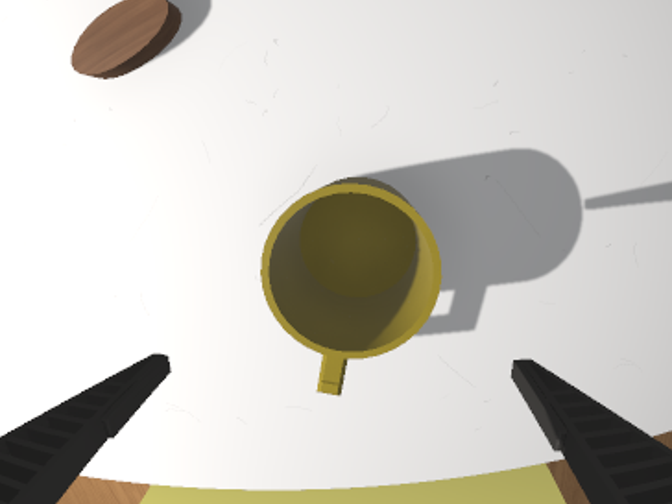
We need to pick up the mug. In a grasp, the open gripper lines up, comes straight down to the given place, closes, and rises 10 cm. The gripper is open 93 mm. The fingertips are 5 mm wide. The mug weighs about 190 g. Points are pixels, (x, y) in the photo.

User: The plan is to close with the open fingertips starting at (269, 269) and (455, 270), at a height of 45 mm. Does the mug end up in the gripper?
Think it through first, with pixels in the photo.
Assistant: Way in: clear.
The fingers overlap it by 36 mm from their tips.
Width at the pads: 73 mm
Once gripped, the pads press on it about 10° from head-on.
Weight: about 190 g
Center of mass: (353, 263), 5 mm horizontally from the middle of where it's gripped
The pads can hold that.
Answer: Yes
